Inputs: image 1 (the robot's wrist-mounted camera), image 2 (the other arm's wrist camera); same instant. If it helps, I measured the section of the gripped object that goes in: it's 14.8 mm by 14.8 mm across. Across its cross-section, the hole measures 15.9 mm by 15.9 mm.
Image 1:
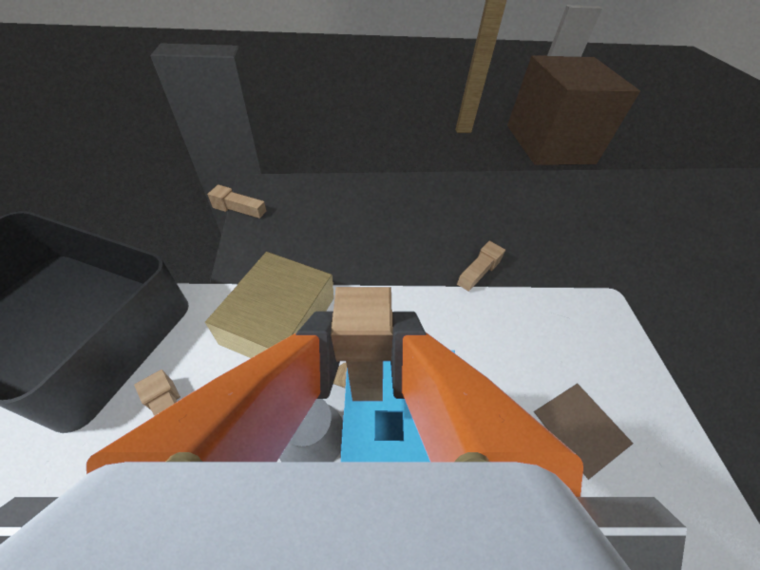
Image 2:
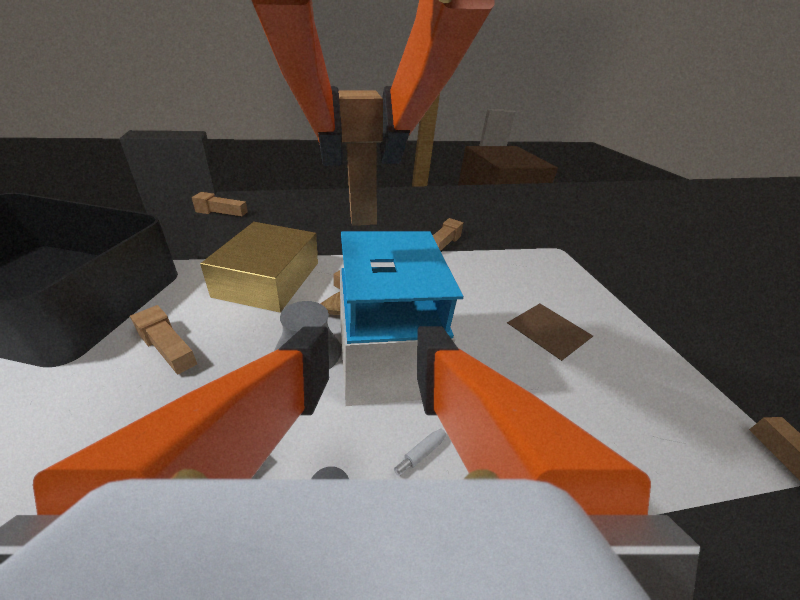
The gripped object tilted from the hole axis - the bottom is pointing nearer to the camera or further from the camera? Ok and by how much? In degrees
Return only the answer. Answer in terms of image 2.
0°

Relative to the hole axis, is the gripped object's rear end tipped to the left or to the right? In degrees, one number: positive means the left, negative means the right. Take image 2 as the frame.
+3

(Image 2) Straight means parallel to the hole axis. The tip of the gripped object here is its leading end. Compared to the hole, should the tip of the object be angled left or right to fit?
Left.

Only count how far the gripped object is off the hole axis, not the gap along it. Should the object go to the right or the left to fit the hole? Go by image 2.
It should go to the right.

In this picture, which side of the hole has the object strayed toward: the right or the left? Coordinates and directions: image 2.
It has strayed toward the left.

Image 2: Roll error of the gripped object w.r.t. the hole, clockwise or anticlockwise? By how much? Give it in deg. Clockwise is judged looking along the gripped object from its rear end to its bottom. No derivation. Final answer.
0°

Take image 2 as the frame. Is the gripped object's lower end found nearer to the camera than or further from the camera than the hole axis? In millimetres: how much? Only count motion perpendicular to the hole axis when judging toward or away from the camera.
further, 8.4 mm

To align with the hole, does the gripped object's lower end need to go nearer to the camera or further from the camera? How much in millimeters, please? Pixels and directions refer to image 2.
nearer, 8.4 mm
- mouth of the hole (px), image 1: (389, 425)
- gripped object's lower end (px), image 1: (367, 386)
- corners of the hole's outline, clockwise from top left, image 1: (374, 410), (403, 410), (404, 441), (374, 440)
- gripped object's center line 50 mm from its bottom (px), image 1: (364, 333)
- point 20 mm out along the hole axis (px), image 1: (392, 412)
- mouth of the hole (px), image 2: (383, 265)
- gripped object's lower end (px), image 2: (363, 219)
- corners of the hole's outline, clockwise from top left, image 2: (369, 259), (393, 258), (397, 272), (372, 272)
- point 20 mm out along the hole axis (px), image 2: (385, 237)
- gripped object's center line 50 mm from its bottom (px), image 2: (360, 130)
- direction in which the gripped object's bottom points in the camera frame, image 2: [-0.01, 0.79, 0.61]
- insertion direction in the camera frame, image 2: [-0.07, 0.79, 0.61]
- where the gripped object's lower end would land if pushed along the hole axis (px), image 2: (362, 257)
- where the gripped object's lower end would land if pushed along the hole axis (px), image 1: (366, 405)
